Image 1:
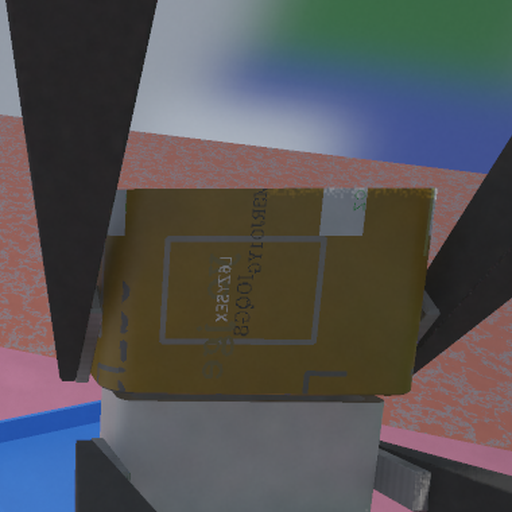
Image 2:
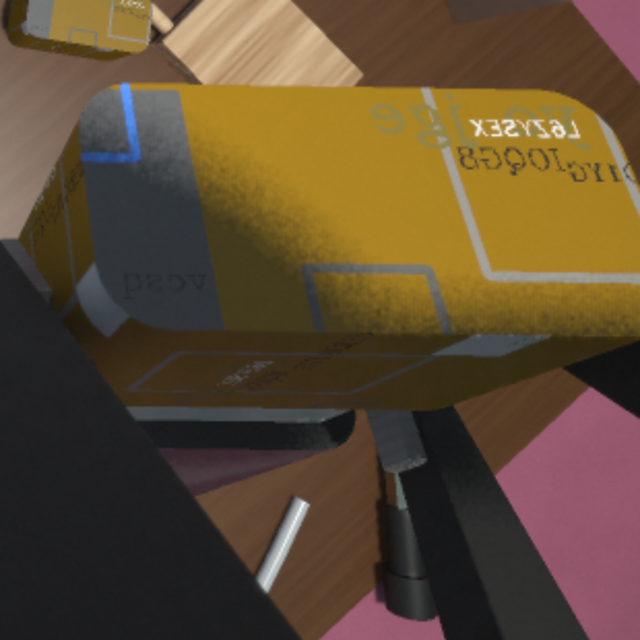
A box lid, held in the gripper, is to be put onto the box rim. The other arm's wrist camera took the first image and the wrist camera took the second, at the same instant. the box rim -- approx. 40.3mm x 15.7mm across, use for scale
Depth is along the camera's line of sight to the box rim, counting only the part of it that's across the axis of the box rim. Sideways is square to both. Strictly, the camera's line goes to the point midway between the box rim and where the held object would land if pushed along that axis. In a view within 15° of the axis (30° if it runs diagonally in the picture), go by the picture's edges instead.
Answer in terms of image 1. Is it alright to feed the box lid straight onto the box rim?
Yes. It's lined up and straight, so push it straight on.
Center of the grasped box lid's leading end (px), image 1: (234, 377)
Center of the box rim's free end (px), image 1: (233, 388)
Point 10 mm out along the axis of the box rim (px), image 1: (238, 327)
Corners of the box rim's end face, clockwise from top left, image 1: (99, 375), (333, 377), (391, 402), (119, 400)
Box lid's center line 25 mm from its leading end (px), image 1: (247, 220)
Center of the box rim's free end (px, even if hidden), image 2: (227, 310)
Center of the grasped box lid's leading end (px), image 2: (233, 305)
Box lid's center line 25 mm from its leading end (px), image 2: (343, 220)
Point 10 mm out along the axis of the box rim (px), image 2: (263, 281)
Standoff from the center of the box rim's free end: 2 mm
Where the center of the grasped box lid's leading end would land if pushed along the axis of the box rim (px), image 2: (227, 310)
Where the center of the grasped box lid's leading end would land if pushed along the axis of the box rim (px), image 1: (233, 388)
